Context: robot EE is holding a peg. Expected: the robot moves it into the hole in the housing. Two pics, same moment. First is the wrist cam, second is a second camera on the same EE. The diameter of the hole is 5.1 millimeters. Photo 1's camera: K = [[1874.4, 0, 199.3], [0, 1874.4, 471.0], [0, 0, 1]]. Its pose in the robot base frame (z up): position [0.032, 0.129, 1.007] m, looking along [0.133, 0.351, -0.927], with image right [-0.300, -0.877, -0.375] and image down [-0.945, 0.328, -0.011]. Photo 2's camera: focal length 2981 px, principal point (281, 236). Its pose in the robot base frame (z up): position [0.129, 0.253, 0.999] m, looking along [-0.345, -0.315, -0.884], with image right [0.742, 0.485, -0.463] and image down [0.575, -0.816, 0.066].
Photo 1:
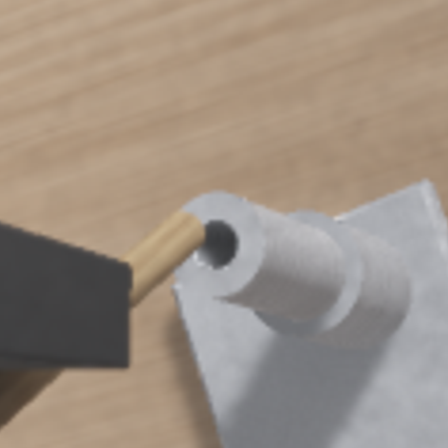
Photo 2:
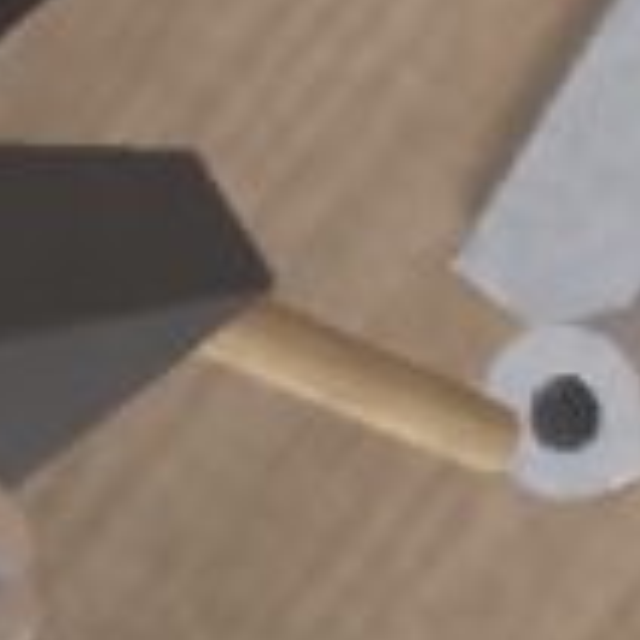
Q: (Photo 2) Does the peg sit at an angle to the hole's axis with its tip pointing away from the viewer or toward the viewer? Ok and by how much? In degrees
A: Toward, 7°
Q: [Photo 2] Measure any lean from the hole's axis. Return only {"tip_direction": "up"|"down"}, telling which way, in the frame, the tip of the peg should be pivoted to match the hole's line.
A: {"tip_direction": "up"}
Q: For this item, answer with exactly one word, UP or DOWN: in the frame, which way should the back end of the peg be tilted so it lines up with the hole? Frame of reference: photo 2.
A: DOWN
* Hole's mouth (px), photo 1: (215, 244)
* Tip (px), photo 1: (184, 232)
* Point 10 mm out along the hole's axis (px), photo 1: (179, 232)
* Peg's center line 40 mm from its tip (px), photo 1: (12, 382)
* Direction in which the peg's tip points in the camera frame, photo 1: [0.36, -0.43, 0.83]
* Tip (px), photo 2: (492, 437)
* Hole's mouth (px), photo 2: (563, 412)
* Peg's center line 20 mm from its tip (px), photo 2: (287, 348)
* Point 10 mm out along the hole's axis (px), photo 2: (502, 431)
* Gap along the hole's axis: 10.4 mm
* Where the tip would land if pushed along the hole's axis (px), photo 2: (555, 417)
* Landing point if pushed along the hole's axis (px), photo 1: (221, 244)
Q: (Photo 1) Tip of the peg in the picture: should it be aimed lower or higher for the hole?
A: lower
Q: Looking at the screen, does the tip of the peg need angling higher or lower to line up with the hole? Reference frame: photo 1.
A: Lower
